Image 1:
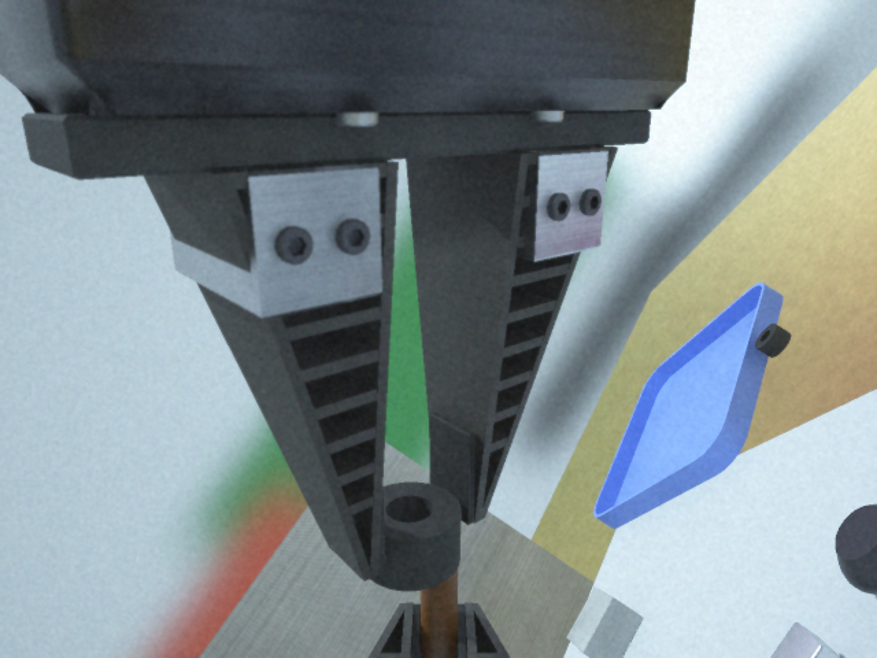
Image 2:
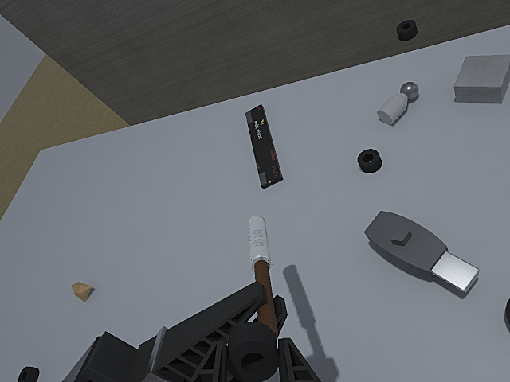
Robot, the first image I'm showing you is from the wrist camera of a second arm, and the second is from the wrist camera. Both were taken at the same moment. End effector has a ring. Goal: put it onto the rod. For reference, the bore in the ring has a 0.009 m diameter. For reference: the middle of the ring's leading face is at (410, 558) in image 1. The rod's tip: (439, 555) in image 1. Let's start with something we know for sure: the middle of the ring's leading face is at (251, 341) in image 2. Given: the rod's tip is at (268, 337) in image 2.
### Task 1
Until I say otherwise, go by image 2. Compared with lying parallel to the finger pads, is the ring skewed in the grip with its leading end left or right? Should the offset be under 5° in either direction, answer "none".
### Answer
none
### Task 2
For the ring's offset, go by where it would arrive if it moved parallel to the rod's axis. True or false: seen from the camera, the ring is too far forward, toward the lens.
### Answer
True
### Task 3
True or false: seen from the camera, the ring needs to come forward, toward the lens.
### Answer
False
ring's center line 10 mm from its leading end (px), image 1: (409, 513)
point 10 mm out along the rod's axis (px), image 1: (439, 512)
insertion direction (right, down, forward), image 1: [0.00, 0.95, 0.31]
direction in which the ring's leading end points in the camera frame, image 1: [0.00, 0.95, 0.30]
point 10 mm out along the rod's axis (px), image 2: (270, 356)
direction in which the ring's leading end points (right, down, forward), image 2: [-0.05, -0.31, 0.95]
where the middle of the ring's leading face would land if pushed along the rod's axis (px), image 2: (251, 337)
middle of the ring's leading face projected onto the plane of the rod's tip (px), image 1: (410, 569)
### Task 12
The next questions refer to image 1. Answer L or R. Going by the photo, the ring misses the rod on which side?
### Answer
L
